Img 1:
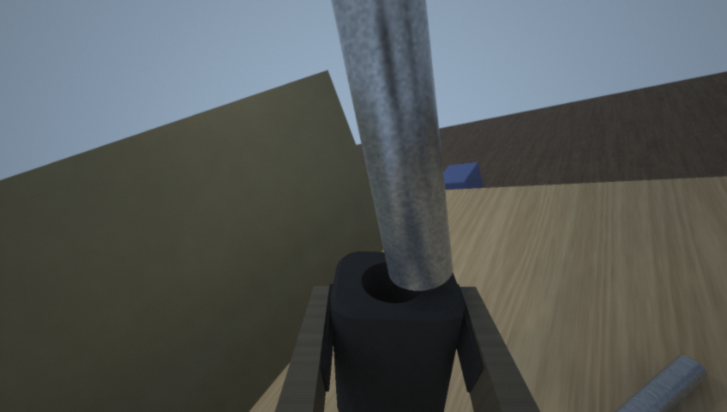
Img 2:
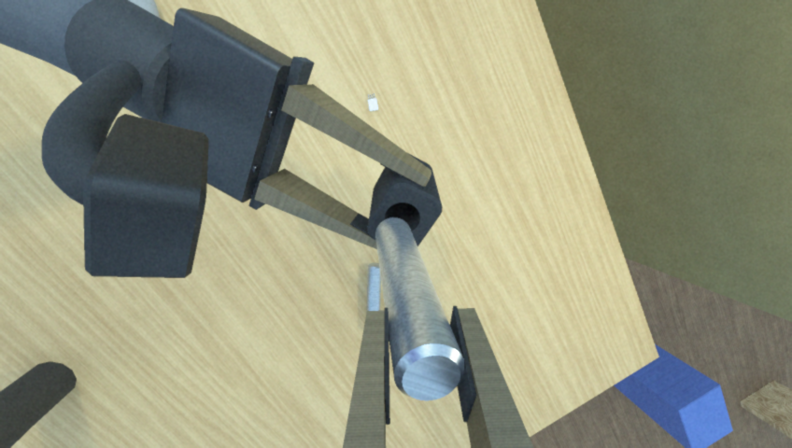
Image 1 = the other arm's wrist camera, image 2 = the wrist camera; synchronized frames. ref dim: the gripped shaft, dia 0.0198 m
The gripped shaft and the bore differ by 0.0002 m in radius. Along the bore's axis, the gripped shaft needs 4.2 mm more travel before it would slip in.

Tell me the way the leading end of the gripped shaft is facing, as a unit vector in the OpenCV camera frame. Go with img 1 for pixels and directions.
[0.20, 0.90, 0.40]

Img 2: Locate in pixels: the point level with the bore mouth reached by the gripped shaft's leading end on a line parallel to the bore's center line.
[392, 229]

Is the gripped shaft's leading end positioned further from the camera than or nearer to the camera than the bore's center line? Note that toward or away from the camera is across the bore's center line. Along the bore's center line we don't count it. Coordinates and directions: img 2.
Further

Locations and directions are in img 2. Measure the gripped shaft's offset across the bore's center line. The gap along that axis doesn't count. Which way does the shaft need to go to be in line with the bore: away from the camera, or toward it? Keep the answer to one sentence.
It needs to go toward the camera.

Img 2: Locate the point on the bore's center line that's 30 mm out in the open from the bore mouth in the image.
[403, 249]

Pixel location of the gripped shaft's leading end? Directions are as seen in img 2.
[392, 233]

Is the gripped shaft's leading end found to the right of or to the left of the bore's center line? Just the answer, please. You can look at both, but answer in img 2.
Left

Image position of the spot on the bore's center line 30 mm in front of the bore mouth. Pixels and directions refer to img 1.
[396, 196]

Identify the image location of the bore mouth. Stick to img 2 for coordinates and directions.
[402, 218]

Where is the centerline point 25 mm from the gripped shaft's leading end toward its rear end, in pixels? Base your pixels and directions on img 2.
[398, 252]

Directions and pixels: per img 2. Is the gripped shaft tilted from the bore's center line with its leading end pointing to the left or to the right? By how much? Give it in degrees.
7° left

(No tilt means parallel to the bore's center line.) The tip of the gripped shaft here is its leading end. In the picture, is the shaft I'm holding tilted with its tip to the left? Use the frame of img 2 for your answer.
Yes

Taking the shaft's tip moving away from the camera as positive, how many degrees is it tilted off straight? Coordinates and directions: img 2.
10°

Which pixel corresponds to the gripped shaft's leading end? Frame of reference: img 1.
[420, 273]

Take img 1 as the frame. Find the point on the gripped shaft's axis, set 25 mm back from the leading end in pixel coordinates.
[409, 202]

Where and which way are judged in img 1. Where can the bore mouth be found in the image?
[392, 280]

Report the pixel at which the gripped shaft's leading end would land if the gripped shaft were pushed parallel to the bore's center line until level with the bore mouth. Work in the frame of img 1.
[419, 284]
